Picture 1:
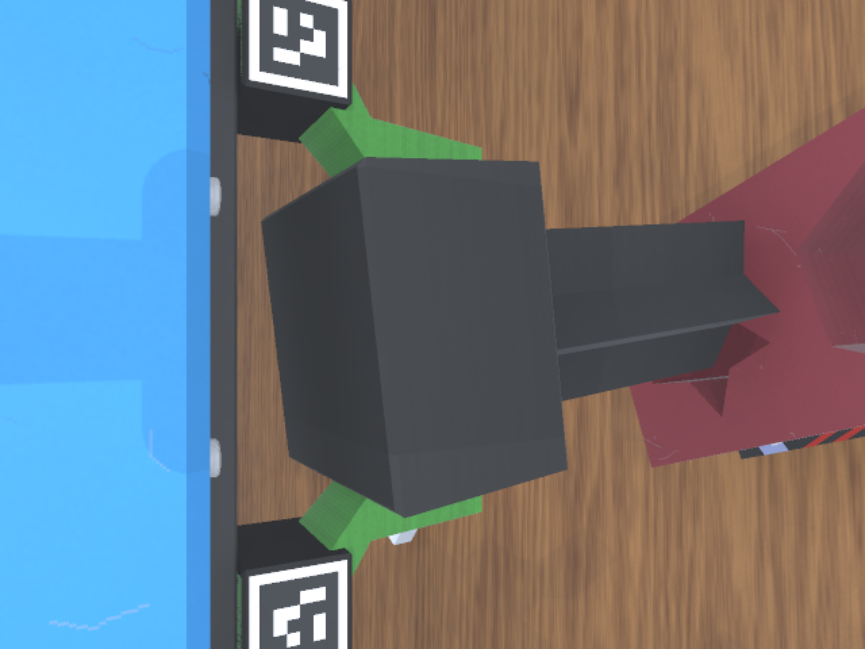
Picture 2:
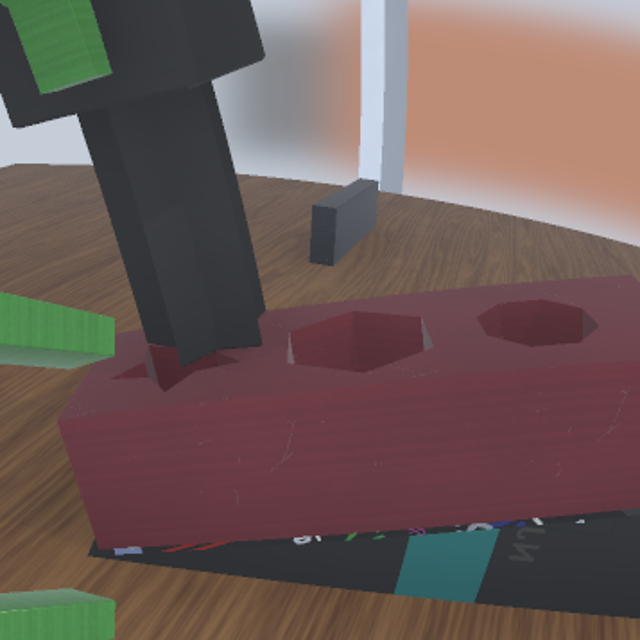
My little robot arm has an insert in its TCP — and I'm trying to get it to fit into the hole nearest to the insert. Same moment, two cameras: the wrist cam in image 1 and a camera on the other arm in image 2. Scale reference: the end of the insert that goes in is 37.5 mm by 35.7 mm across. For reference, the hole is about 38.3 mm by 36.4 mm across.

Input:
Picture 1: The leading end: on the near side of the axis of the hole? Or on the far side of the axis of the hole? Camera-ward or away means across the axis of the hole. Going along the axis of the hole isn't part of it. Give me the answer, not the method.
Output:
Near side
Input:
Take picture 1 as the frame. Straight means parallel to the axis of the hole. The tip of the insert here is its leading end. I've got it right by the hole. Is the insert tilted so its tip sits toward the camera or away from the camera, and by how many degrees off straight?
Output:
Tip away from the camera, 2°
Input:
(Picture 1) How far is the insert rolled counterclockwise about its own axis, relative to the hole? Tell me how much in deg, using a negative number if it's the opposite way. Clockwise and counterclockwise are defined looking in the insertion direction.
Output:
-19
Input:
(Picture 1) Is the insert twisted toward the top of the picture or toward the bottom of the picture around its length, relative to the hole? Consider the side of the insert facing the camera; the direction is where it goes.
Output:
Down
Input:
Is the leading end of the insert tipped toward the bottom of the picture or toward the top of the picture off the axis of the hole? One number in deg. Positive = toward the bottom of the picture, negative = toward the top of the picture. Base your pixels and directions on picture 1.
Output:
-5
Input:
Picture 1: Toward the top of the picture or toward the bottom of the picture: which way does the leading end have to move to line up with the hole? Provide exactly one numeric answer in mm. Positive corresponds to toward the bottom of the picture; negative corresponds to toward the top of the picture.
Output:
13.5
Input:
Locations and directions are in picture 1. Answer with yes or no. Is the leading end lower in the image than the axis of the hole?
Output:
No
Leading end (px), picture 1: (708,290)
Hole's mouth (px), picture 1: (698,342)
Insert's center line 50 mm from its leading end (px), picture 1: (561,309)
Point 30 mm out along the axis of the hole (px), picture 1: (614,348)
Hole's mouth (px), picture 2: (177,361)
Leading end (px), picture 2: (211,336)
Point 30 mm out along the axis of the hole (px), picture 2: (151,260)
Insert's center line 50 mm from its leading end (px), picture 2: (169,172)
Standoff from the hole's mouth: 2.0 mm
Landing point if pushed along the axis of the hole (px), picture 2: (212,342)
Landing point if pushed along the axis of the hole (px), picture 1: (713,290)
